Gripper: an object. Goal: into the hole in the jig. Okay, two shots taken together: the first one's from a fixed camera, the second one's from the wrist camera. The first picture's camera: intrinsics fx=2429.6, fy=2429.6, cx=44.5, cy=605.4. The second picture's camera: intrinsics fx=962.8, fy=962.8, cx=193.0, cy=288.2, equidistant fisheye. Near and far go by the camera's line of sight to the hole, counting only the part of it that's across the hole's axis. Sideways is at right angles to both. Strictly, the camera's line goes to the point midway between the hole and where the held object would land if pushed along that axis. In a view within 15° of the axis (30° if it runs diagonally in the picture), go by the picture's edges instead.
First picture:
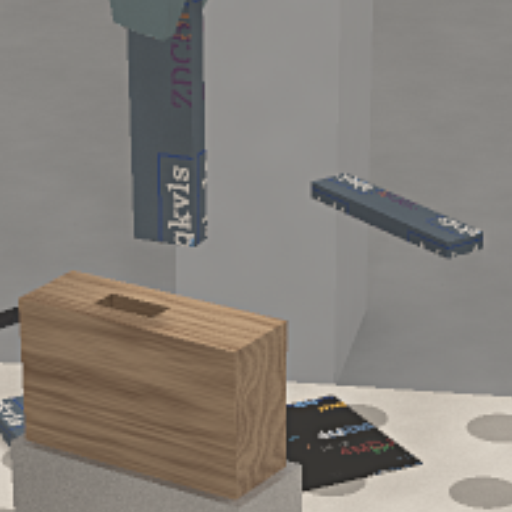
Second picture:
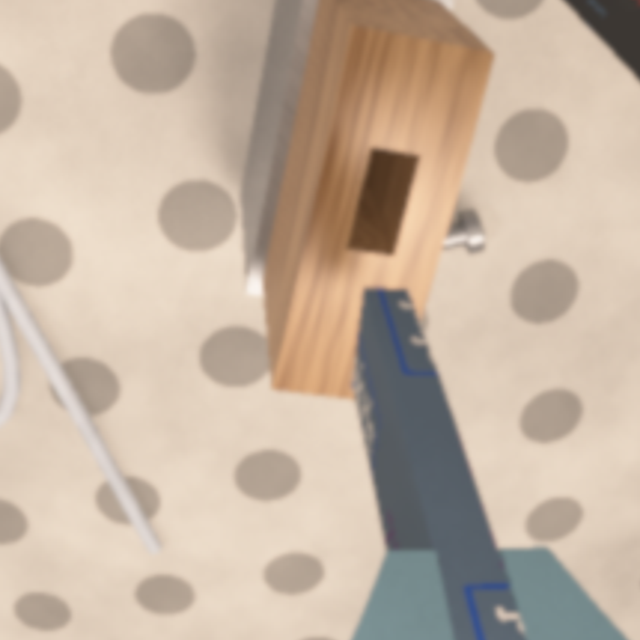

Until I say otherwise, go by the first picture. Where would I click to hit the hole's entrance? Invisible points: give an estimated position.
(131, 305)
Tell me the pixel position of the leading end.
(170, 238)
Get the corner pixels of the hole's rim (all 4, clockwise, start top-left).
(92, 303), (112, 293), (171, 307), (151, 318)
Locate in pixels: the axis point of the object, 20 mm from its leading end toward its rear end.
(168, 156)
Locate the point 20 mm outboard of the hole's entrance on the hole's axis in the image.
(129, 226)
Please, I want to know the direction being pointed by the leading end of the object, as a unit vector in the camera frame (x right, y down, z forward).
[0.05, 0.87, 0.48]
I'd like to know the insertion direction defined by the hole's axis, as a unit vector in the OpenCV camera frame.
[0.04, 0.87, 0.48]
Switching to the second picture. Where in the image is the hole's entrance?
(382, 203)
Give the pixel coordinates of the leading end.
(379, 336)
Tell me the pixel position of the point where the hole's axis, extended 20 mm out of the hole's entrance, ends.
(406, 262)
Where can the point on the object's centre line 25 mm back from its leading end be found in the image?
(408, 444)
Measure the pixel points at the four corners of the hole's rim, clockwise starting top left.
(370, 146), (420, 155), (394, 256), (345, 249)
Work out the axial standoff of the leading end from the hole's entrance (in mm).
20
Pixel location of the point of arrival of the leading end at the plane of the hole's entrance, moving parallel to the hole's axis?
(360, 272)
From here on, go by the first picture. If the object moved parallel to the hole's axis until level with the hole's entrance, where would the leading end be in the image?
(172, 316)
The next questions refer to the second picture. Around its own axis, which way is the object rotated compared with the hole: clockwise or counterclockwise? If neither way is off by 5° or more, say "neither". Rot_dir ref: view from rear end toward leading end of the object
counterclockwise
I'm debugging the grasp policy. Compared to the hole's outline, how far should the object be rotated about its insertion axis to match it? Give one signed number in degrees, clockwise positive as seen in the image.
7.5°
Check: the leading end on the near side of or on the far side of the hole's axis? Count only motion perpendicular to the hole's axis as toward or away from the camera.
far side
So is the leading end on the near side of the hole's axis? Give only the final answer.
no
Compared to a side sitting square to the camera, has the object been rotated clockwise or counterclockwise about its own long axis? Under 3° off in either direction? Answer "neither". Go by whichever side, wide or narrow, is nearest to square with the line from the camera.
clockwise
